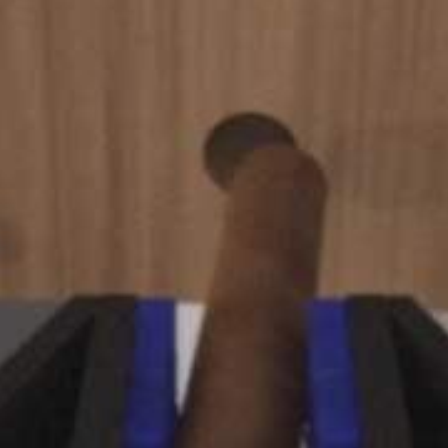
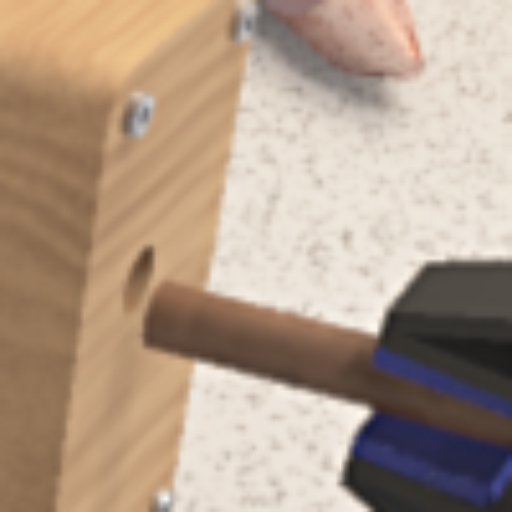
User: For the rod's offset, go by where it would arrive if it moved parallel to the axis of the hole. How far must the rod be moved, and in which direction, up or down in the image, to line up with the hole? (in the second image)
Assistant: 3 mm up

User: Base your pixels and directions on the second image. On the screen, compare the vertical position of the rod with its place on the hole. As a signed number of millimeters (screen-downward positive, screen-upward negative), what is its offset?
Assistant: +3 mm

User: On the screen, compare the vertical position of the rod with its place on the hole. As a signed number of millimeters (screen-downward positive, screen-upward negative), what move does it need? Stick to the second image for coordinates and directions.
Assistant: -3 mm

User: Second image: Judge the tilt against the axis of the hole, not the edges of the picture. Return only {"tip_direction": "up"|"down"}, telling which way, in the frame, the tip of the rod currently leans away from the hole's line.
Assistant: {"tip_direction": "down"}

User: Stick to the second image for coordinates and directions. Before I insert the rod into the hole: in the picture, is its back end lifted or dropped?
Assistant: Lifted

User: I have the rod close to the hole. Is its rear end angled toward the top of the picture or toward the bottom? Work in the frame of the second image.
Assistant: Top
